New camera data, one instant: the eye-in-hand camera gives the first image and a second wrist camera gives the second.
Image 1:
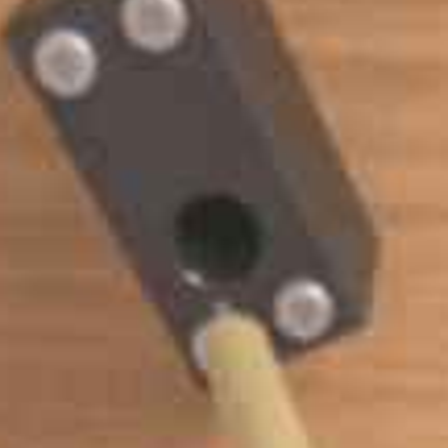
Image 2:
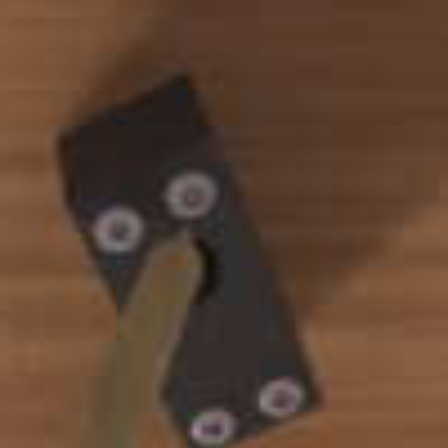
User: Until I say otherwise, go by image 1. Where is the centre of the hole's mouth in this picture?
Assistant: [217, 241]

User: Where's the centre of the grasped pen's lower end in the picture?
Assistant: [219, 308]

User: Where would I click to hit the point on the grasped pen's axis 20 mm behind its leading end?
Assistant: [248, 387]

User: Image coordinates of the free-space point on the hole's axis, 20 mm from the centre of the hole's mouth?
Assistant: [192, 316]

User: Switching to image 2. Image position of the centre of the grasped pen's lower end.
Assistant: [187, 233]

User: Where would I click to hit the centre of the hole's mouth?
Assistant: [184, 273]

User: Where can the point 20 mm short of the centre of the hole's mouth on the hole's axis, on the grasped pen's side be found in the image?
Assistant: [202, 341]

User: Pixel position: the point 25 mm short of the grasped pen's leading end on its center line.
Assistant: [155, 315]

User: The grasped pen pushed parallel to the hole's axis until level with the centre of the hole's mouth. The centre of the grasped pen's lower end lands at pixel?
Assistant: [185, 227]

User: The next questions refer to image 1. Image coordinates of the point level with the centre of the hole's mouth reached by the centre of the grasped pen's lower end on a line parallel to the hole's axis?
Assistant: [222, 300]

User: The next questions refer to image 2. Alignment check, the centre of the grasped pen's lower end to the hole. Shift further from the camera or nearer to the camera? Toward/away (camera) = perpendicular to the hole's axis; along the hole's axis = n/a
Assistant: Further

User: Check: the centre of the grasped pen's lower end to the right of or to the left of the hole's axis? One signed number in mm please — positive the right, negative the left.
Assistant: +1.7

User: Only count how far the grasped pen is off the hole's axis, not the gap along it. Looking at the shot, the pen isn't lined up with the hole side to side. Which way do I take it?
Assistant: Left

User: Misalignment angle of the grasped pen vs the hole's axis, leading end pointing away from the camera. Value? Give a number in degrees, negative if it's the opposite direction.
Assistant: +5

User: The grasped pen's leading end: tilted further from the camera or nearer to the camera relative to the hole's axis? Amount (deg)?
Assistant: Further, 5°

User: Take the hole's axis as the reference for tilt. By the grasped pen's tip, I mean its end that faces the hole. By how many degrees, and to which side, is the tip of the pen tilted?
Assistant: 15° to the right

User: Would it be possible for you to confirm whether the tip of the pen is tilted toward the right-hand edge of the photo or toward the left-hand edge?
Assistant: It is tilted toward the right-hand edge.

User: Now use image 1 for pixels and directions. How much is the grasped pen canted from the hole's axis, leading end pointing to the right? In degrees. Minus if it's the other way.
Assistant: -15
